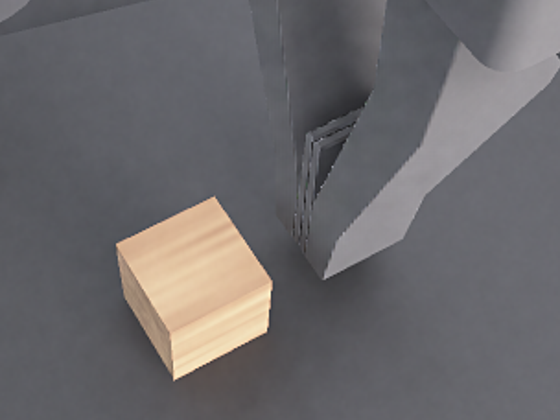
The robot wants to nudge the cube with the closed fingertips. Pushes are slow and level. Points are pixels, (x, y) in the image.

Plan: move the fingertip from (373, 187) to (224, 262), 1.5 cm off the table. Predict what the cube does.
It slides along with almost no turn.
